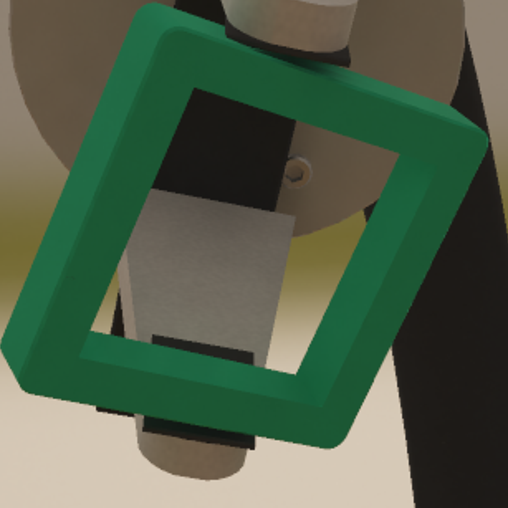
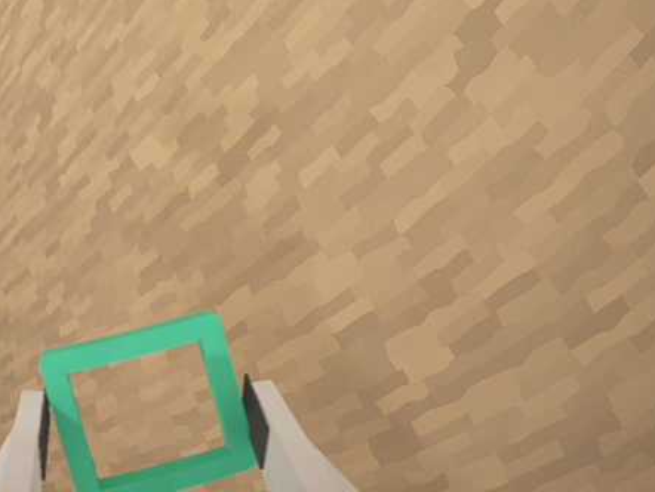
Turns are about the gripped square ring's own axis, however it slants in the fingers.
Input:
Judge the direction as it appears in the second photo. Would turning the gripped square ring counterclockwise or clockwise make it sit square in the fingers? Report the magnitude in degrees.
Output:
Clockwise, 13 degrees
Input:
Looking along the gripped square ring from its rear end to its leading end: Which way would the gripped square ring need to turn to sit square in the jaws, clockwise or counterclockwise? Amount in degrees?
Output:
Clockwise, 13 degrees
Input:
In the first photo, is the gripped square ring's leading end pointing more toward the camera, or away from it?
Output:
Toward
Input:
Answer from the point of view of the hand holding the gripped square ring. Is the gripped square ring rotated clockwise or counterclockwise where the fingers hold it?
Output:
Counterclockwise
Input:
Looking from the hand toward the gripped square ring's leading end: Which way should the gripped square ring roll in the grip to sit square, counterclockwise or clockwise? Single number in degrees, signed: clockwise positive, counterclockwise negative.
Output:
13
